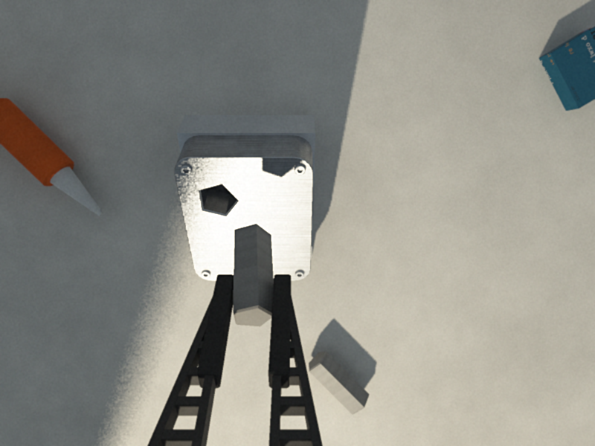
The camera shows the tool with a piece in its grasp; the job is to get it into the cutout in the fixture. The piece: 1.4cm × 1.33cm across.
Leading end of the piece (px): (251, 234)
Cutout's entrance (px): (217, 200)
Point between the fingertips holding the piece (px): (254, 281)
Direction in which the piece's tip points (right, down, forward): [-0.08, -0.77, 0.64]
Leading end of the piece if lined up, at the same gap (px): (207, 243)
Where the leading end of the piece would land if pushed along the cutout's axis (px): (256, 192)

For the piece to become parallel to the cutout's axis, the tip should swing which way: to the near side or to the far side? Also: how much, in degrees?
10° to the far side

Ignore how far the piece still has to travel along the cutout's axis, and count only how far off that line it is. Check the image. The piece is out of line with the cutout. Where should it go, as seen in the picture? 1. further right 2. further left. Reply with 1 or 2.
2

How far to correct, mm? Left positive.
15.6 mm

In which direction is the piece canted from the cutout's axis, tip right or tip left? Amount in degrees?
7° left

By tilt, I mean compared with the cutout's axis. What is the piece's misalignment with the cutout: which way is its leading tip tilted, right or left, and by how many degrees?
Left, 7 degrees

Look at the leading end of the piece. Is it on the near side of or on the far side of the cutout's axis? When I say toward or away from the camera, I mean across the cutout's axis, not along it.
Near side

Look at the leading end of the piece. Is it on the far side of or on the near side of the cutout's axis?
Near side
